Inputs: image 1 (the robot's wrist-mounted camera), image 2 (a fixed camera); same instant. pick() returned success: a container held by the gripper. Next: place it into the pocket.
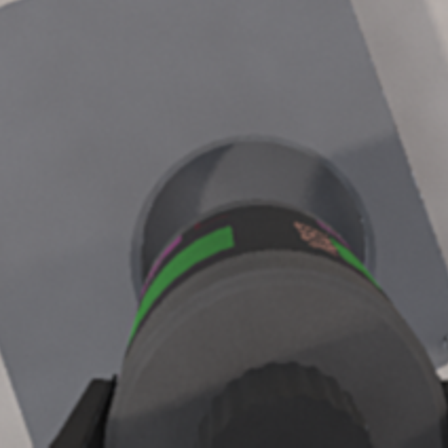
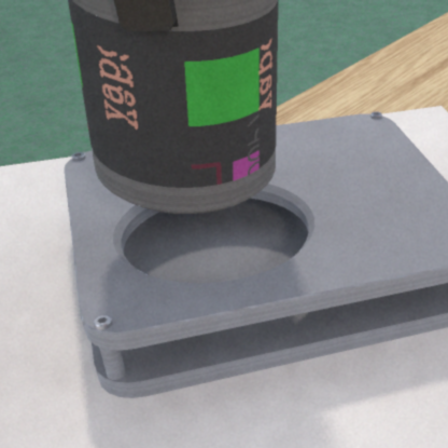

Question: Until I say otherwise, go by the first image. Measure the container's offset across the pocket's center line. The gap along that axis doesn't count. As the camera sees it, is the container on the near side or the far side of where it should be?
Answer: the far side
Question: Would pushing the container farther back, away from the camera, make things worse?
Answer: Yes
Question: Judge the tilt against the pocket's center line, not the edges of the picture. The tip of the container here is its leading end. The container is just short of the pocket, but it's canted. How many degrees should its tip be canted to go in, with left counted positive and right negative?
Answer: -4°
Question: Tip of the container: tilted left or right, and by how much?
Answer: Left by 4°
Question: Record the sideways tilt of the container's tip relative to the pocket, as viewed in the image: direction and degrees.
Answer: Left, 4°
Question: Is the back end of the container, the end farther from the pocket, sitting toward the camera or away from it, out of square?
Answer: Toward the camera
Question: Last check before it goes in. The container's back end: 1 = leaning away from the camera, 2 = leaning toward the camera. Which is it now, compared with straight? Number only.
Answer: 2
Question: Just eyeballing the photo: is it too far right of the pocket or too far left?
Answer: It's too far right.
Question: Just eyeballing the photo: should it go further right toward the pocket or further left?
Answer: It should go further left.
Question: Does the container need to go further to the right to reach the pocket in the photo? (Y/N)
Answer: N
